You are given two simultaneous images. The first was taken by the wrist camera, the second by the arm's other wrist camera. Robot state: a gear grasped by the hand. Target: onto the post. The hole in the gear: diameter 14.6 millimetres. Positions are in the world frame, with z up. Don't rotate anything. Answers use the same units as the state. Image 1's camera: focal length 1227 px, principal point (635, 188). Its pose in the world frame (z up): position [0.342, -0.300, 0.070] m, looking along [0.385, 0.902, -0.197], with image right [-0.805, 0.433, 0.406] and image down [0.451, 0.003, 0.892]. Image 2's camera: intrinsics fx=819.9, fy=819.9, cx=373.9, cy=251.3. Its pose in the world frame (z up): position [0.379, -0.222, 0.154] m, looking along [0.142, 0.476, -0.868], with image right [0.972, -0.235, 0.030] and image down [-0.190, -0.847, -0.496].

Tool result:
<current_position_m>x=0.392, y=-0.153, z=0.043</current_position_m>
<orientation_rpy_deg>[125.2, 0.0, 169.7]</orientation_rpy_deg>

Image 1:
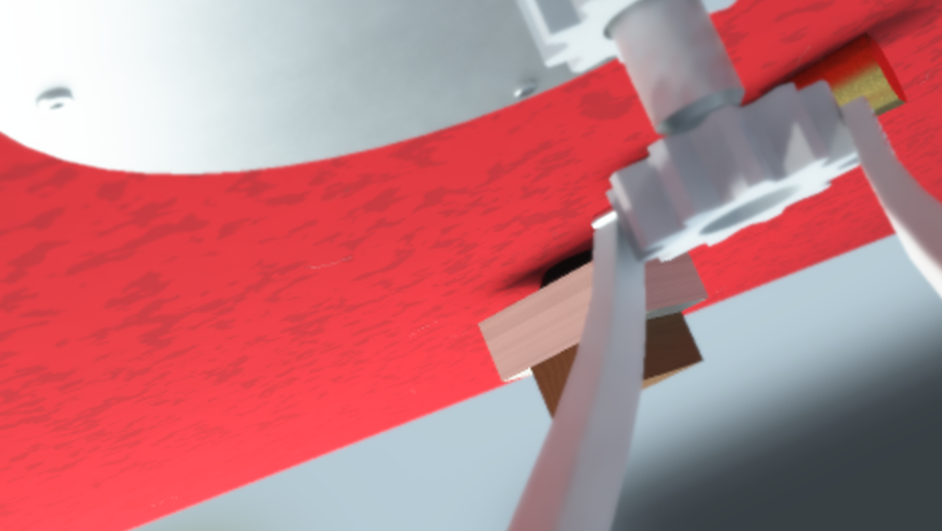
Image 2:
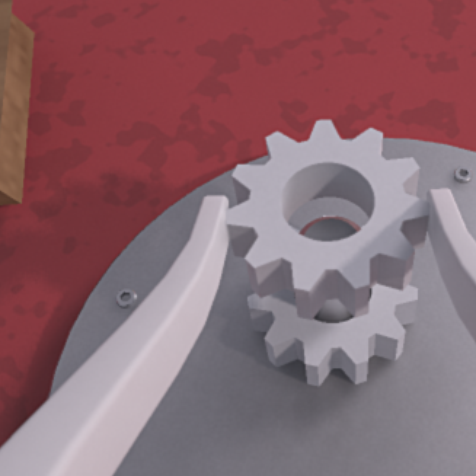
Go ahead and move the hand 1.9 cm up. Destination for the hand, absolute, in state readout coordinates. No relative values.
x=0.392, y=-0.153, z=0.062
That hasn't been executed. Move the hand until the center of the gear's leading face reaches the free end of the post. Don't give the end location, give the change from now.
x=0.000, y=0.000, z=-0.003
